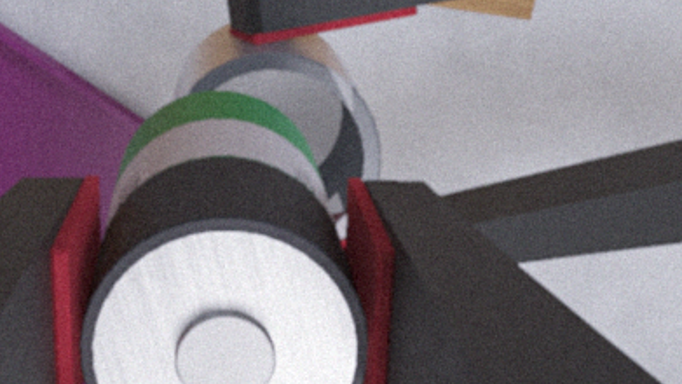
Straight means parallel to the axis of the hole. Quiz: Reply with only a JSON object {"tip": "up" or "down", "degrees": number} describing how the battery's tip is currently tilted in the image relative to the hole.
{"tip": "up", "degrees": 2}

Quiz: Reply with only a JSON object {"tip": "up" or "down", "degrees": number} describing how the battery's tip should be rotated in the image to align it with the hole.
{"tip": "down", "degrees": 2}

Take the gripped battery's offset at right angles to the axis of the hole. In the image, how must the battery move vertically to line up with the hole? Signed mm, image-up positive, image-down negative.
-1.4 mm

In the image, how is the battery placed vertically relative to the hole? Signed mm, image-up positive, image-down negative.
+1.4 mm

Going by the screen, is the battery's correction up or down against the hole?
The correction is down on the screen.

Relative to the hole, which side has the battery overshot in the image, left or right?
Left

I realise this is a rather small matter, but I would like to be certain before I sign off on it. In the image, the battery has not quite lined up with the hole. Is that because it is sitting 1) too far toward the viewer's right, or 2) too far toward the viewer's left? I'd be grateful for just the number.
2

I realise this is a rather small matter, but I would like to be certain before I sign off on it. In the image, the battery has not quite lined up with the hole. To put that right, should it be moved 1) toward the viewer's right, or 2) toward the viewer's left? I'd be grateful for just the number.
1
